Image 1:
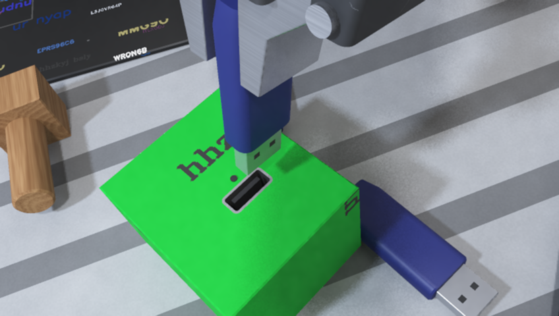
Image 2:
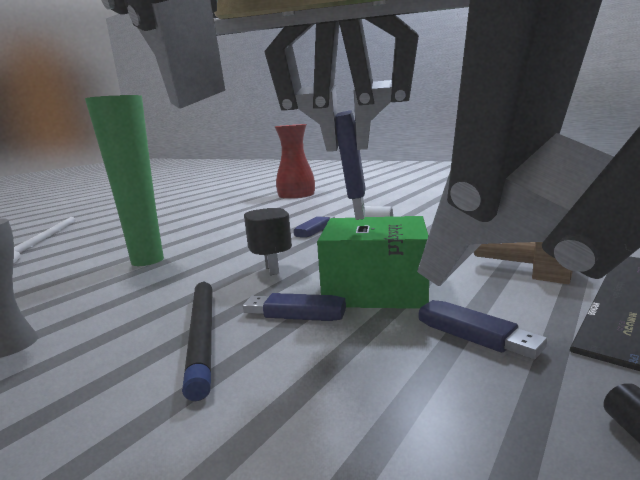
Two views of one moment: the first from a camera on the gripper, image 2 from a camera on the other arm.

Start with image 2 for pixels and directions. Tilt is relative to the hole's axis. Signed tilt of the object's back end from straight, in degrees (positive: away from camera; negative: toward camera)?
-7°
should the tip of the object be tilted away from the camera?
no
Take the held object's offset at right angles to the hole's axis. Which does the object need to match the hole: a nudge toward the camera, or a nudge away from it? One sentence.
It needs a nudge away from the camera.
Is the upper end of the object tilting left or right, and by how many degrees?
Left, 7 degrees
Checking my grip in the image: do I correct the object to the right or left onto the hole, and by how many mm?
Right, 0.9 mm
